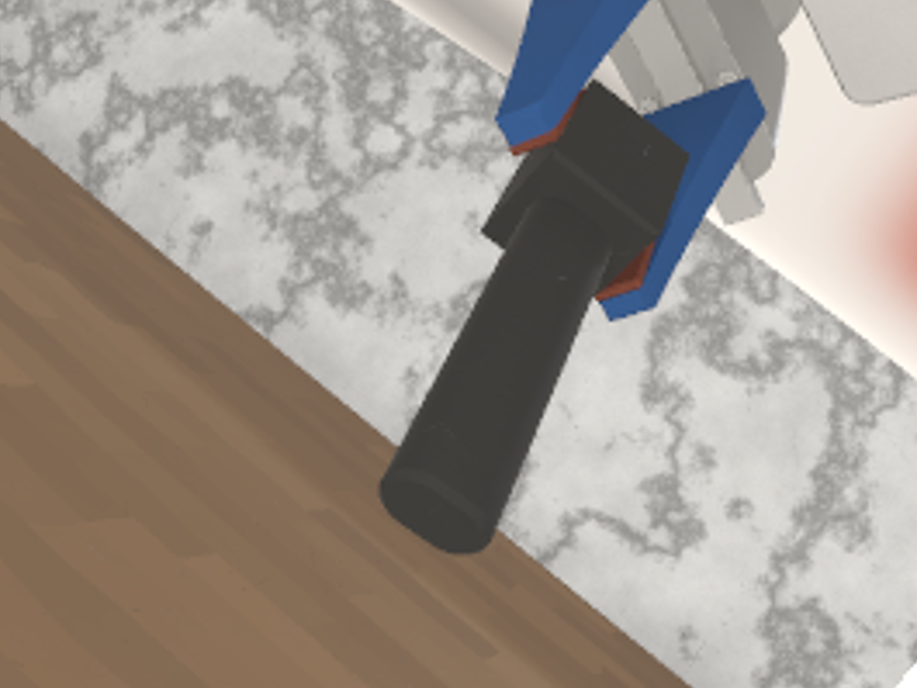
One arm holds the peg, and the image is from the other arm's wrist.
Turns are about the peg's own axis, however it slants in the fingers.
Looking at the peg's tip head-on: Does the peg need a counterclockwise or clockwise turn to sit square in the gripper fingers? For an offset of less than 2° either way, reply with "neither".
clockwise
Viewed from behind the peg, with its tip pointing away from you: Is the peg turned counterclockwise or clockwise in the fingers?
clockwise
